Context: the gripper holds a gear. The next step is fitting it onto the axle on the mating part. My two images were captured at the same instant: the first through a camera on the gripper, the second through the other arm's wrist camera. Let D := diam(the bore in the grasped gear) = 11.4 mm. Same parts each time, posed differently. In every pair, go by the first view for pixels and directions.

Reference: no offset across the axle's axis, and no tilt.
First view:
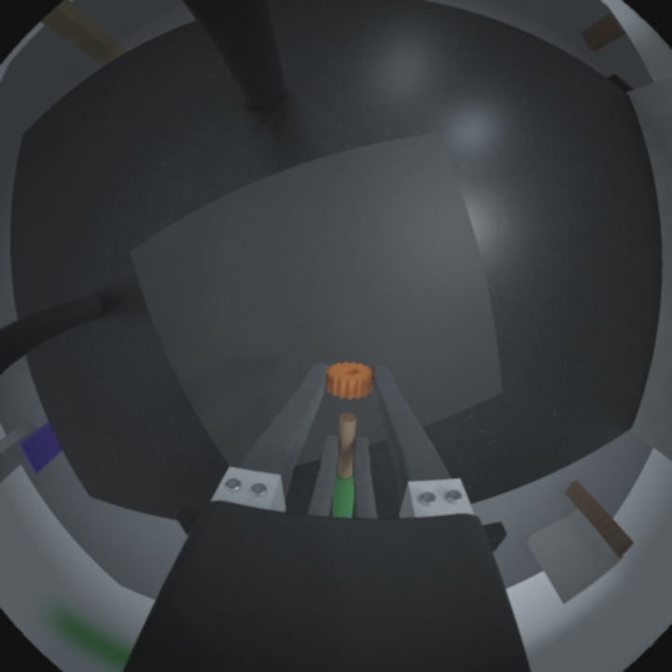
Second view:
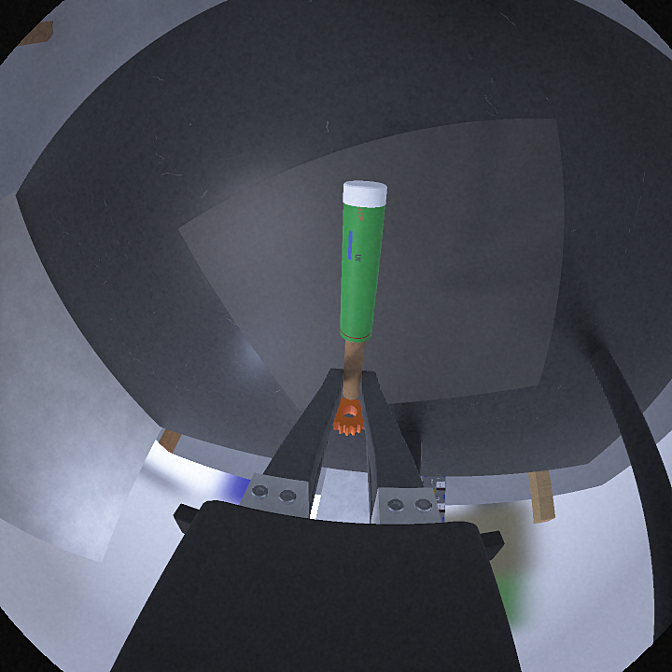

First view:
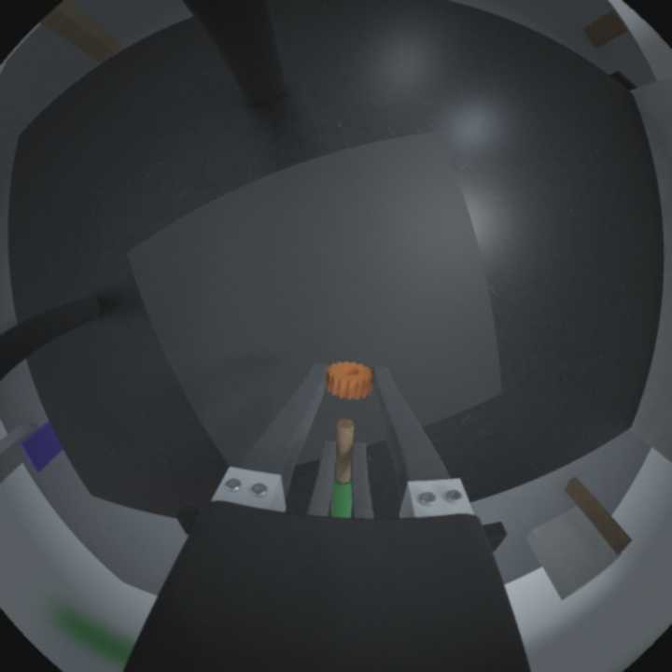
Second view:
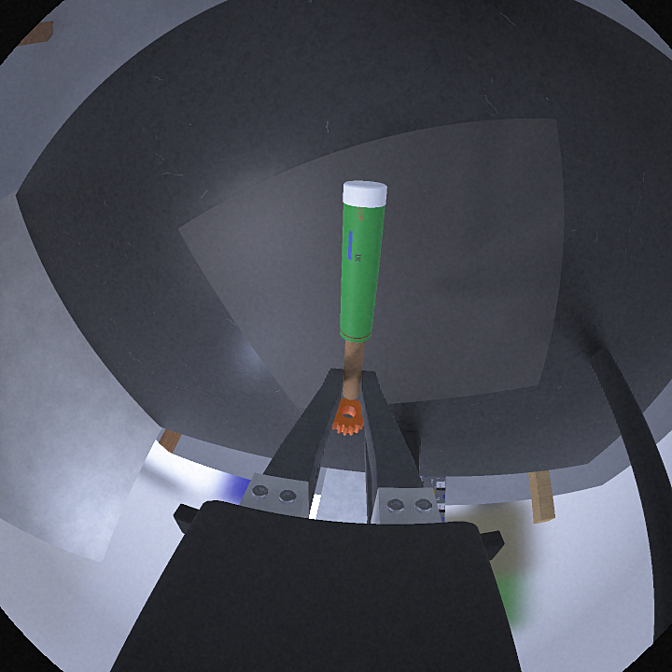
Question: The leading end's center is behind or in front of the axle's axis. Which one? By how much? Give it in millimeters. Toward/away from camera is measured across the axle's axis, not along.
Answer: Behind, 2.4 mm
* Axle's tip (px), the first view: (345, 423)
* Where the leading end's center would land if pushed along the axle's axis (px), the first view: (346, 421)

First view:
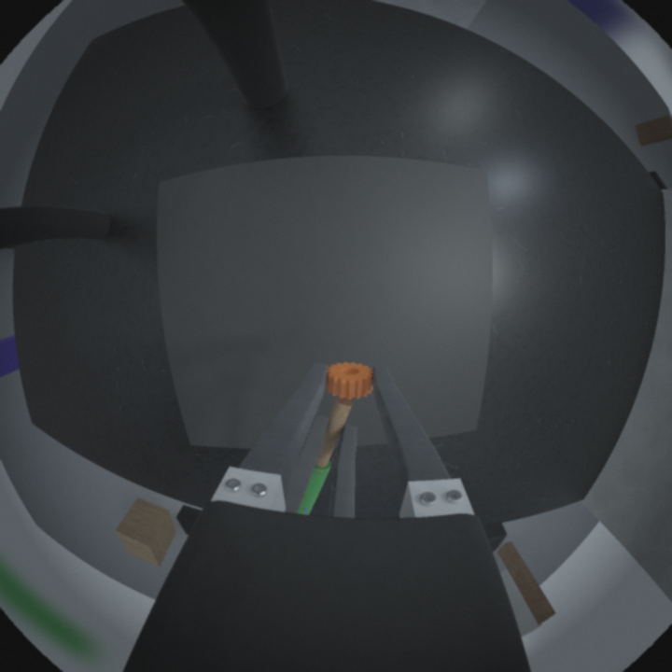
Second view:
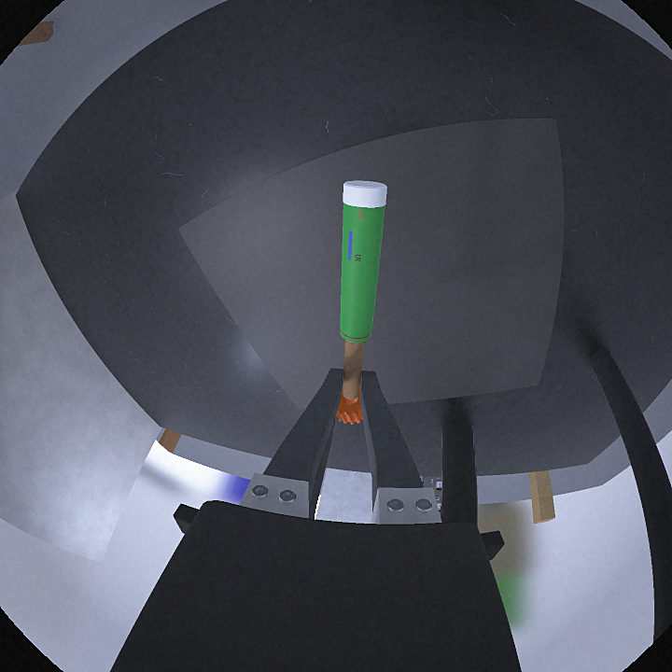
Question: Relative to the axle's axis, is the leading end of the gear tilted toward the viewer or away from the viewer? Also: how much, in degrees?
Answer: Away, 5.9°
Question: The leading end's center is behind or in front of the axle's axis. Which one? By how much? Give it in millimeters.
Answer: Behind, 2.1 mm
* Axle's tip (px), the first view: (344, 401)
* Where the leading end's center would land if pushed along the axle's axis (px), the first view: (344, 399)

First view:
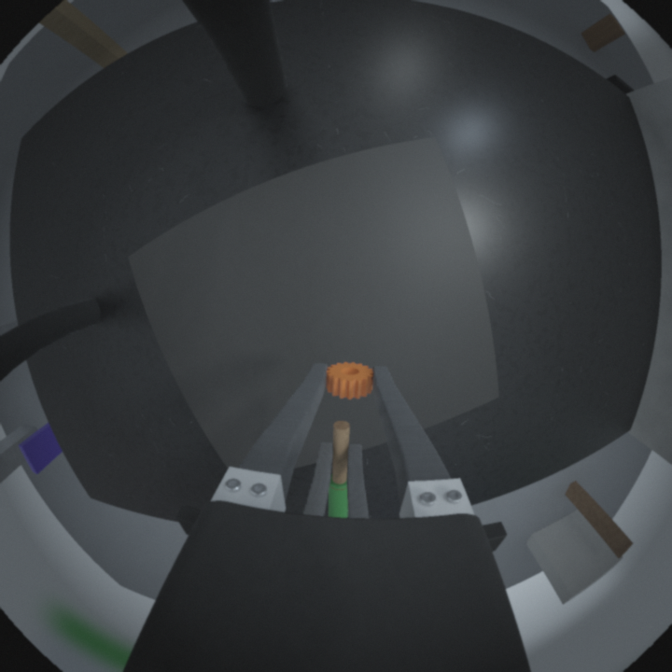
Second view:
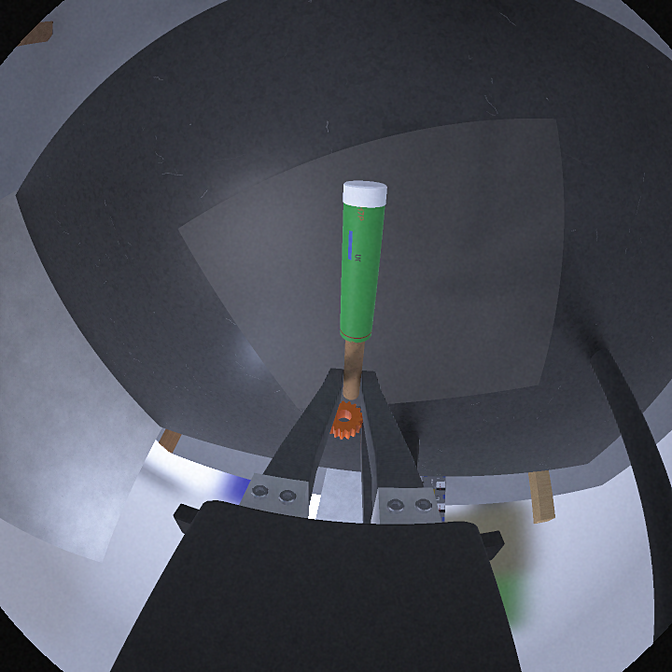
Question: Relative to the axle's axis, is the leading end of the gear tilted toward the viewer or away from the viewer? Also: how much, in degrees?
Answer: 0.0°
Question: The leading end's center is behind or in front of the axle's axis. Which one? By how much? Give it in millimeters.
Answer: 0.0 mm
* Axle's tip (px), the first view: (341, 425)
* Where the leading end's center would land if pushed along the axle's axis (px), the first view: (347, 425)

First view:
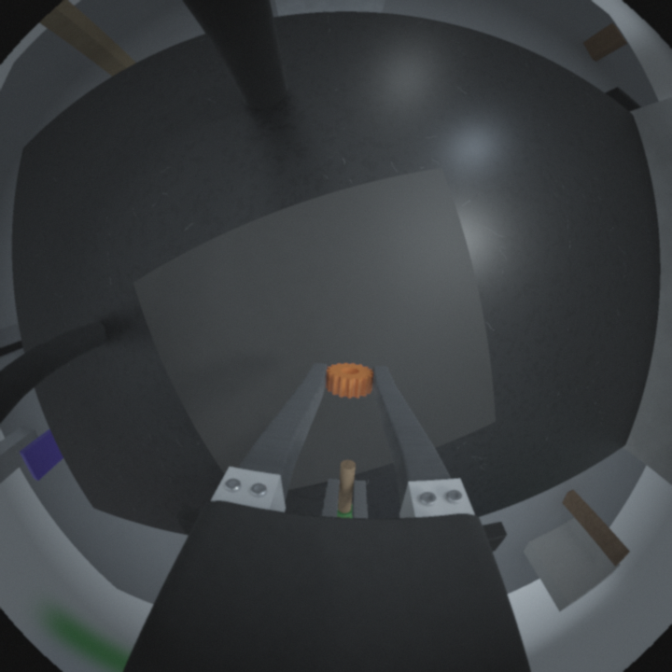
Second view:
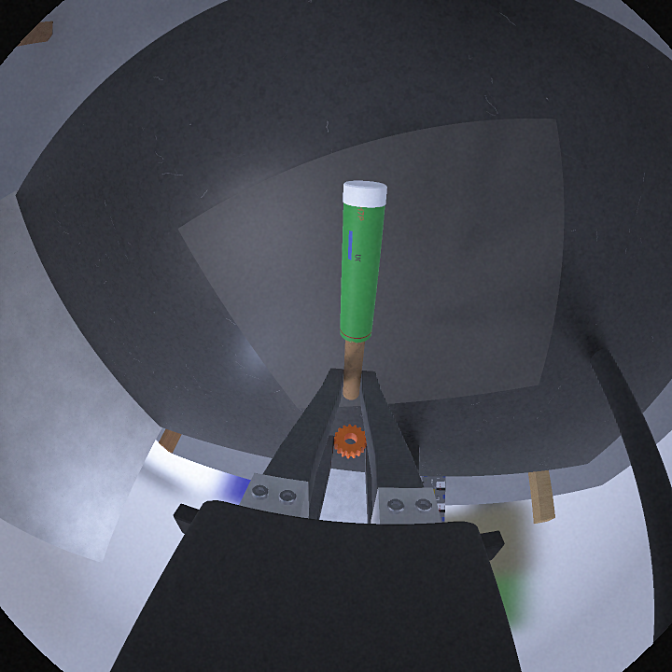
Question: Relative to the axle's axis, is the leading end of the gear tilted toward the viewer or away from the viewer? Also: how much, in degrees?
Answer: Toward, 1.9°
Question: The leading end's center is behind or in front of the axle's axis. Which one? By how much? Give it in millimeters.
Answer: In front, 0.4 mm
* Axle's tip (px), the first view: (348, 464)
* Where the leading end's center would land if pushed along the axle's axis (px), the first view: (343, 464)

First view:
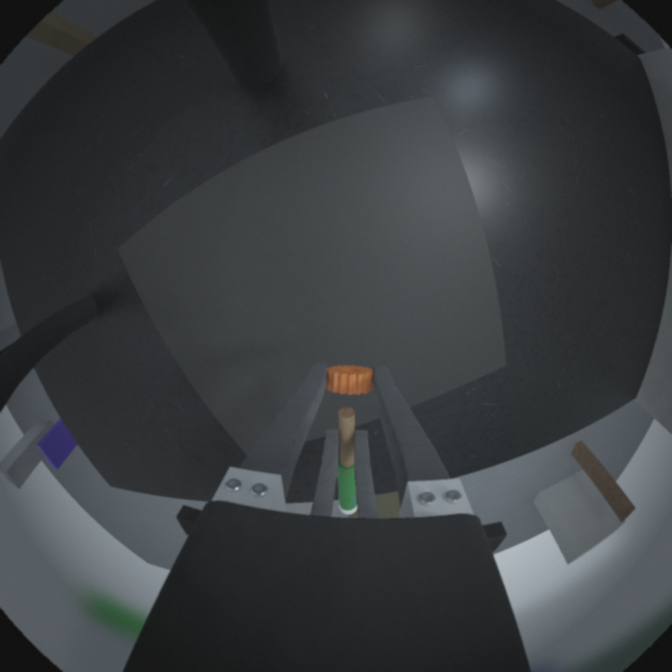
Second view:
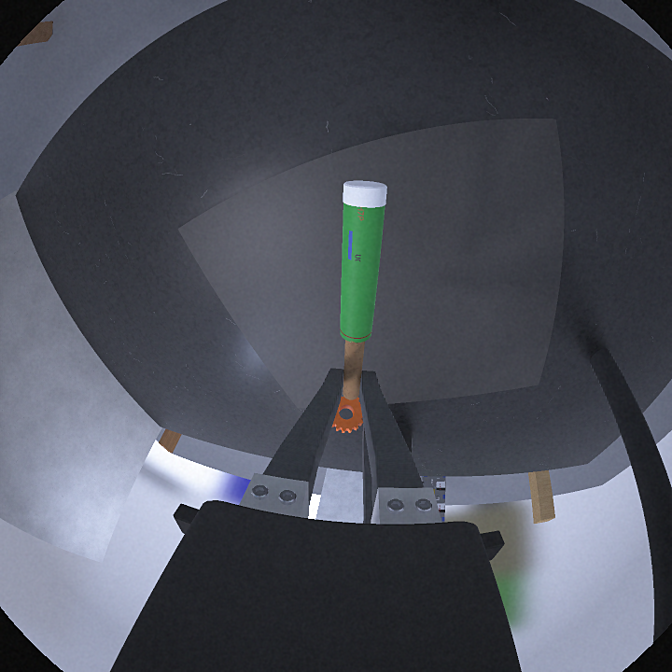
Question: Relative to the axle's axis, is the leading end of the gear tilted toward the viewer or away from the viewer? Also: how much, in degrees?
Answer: Toward, 20.8°
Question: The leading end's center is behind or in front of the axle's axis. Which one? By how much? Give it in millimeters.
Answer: In front, 1.3 mm
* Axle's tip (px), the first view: (346, 412)
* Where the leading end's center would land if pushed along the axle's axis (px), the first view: (349, 413)
